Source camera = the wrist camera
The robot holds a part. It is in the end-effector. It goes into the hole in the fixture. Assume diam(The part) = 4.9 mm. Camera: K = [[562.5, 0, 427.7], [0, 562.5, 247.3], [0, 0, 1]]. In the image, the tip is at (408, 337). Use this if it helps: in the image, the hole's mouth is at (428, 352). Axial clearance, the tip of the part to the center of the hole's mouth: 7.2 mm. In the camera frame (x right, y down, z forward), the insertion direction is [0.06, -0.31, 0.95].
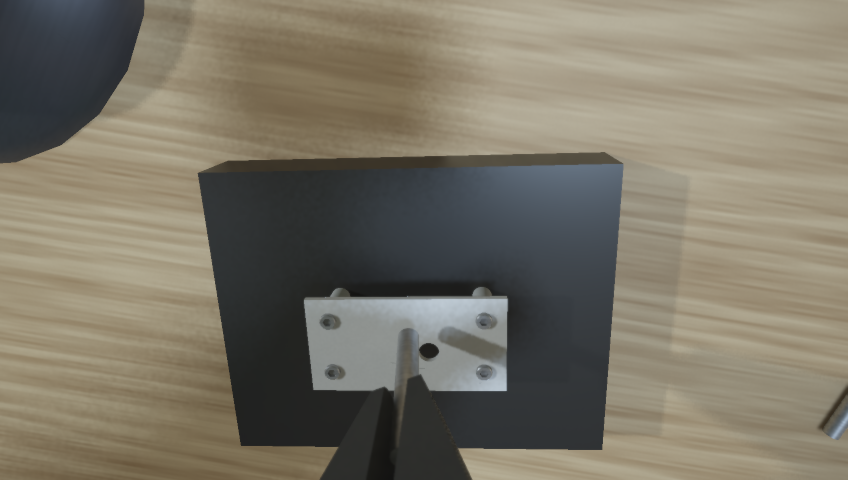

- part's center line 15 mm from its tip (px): (406, 379)
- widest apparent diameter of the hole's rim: 21 px
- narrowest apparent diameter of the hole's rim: 18 px
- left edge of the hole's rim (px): (418, 350)
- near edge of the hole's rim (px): (430, 343)
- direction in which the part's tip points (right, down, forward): [-0.01, -0.43, 0.90]
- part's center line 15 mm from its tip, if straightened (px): (401, 370)
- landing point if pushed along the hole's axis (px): (411, 323)
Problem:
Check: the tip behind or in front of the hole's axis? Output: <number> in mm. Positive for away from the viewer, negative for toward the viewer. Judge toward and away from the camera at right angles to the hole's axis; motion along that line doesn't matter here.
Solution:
-7.0
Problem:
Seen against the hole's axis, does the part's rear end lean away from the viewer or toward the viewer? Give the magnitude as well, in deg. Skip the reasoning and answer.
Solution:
away, 7 deg
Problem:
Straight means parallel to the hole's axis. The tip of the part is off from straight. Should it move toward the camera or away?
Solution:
away
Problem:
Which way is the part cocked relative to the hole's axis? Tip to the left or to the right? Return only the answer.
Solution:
left
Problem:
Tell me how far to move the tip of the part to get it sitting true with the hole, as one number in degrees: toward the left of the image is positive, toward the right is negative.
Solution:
-5°
